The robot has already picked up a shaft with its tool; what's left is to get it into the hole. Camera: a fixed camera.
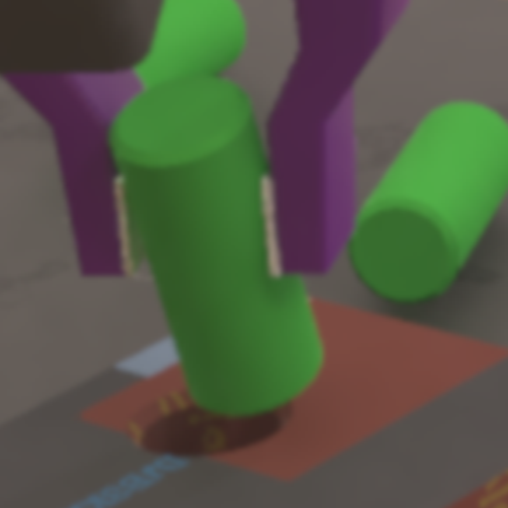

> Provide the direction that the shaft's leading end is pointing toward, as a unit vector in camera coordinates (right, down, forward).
[0.16, 0.84, 0.51]

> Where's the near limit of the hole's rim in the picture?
(212, 449)

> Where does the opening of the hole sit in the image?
(209, 419)

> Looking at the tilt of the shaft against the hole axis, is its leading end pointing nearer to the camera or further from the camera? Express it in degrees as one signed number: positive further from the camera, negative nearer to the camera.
+15

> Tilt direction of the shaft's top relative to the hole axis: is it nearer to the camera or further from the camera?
Nearer

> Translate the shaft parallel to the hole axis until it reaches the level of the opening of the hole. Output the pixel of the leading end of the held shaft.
(262, 423)

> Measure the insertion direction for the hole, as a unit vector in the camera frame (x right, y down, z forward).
[0.07, 0.96, 0.26]

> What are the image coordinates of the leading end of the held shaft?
(256, 374)

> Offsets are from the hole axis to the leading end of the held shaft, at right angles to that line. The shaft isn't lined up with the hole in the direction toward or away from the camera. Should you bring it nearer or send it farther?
Farther

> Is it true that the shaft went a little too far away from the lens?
No

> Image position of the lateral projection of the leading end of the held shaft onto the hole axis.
(203, 371)

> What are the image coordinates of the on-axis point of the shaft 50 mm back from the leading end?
(179, 118)

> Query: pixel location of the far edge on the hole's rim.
(206, 391)

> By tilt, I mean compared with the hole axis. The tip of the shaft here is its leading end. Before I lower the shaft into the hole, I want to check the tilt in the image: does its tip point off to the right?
Yes

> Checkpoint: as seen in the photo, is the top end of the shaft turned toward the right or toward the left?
left

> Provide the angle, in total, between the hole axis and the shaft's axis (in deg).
17°

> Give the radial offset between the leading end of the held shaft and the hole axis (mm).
8.9 mm
